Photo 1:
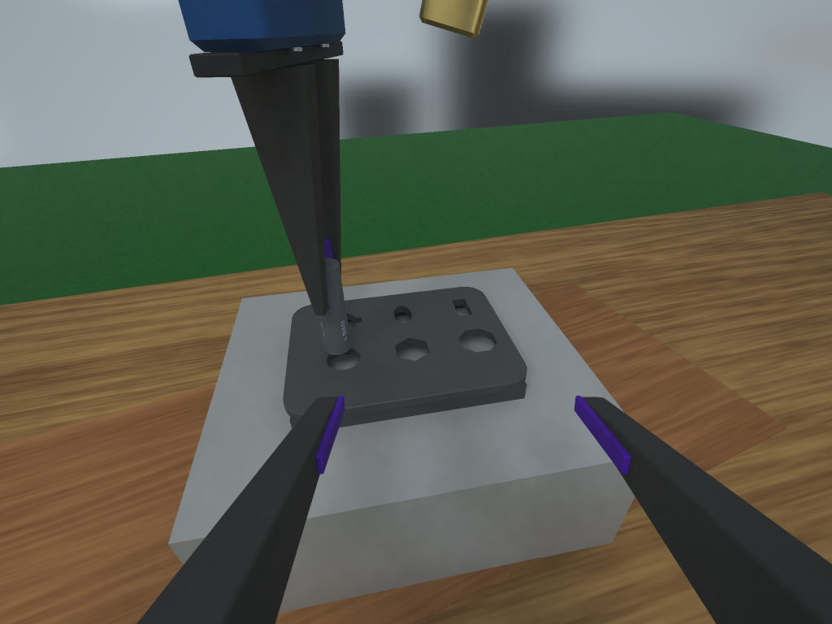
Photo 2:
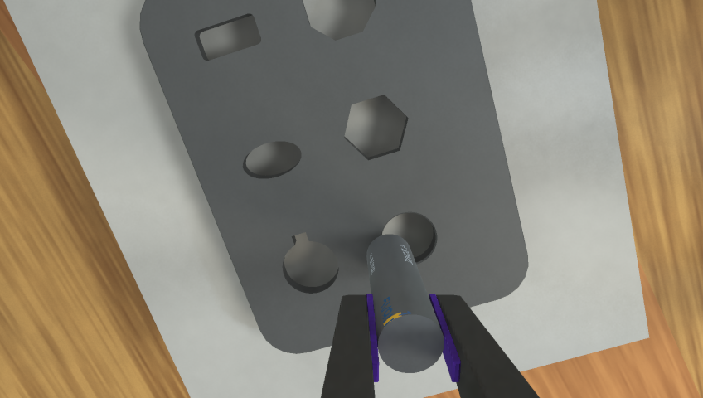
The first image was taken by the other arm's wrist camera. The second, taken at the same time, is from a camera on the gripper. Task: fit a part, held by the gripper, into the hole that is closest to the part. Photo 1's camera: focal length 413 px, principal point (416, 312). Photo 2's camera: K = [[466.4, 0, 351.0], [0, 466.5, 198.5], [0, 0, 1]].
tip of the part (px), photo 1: (338, 346)
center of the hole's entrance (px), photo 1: (343, 358)
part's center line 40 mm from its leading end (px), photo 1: (328, 291)
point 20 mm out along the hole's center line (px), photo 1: (339, 331)
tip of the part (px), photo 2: (388, 255)
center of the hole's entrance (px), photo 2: (408, 239)
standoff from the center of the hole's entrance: 3 mm
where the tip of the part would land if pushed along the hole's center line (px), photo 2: (388, 252)
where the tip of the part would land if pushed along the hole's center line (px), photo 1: (338, 349)
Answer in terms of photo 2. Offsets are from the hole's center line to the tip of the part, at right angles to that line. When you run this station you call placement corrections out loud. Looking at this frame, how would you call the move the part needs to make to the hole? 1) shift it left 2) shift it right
2
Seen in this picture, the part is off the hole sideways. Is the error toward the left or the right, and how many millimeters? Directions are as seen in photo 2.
Toward the left, 8 mm
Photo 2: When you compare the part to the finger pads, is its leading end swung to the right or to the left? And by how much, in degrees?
left, 0.9 degrees
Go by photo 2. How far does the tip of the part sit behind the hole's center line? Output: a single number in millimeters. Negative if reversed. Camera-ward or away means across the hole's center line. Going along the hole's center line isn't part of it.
3
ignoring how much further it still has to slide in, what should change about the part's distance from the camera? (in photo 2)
make it closer
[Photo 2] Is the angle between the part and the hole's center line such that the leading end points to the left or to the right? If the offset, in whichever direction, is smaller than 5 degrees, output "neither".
neither
